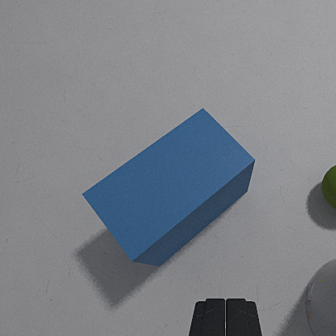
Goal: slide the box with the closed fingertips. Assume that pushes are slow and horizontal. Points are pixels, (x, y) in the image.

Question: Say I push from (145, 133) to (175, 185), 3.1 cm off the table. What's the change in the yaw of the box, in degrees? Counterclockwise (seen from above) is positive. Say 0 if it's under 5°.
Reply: 0
